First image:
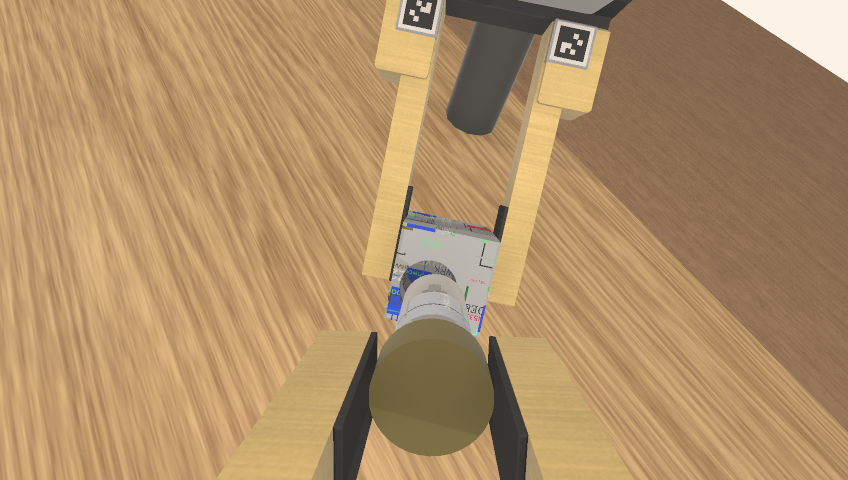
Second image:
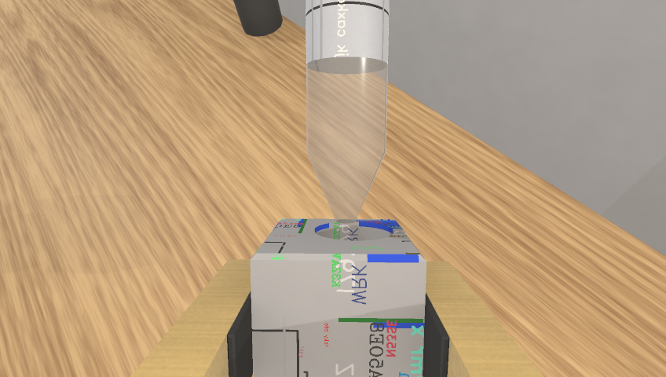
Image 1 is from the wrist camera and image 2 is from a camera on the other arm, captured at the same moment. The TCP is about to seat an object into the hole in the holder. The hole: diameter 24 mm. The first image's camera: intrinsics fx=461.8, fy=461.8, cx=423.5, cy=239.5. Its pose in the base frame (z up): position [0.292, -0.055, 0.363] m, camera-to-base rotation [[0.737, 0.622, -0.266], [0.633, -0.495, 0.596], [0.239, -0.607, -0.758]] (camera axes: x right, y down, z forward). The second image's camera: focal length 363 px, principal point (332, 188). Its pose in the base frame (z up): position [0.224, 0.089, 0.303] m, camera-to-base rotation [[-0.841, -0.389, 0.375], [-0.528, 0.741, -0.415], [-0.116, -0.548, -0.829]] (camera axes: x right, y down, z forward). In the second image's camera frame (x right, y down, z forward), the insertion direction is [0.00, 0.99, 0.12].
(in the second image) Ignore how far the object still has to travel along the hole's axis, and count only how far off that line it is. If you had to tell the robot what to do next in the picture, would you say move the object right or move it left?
I'd say move it right.

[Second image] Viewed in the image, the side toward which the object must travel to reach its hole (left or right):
Right

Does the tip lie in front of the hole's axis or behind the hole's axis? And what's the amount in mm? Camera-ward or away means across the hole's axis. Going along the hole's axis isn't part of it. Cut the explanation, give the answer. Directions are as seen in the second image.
in front, 1 mm

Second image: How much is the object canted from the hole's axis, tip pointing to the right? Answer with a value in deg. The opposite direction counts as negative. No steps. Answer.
0

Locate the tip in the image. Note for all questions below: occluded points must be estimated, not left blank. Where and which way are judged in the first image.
(434, 289)

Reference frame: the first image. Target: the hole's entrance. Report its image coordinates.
(428, 288)

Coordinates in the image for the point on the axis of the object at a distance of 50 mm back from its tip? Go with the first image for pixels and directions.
(433, 333)

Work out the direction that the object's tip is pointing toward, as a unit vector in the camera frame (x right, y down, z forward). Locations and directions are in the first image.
[0.03, -0.16, 0.99]

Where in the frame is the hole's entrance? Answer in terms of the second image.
(353, 230)

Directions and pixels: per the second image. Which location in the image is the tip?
(345, 221)

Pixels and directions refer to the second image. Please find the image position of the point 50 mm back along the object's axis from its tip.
(347, 45)

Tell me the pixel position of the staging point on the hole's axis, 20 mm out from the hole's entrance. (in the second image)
(354, 162)

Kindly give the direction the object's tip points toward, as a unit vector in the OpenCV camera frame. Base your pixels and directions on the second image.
[0.00, 0.99, 0.12]

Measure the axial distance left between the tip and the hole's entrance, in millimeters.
3 mm

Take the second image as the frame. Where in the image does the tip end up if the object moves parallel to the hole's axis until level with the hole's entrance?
(345, 230)

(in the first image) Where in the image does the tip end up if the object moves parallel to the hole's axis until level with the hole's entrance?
(434, 287)

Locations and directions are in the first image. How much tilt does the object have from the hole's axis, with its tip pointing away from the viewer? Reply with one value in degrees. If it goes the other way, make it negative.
0
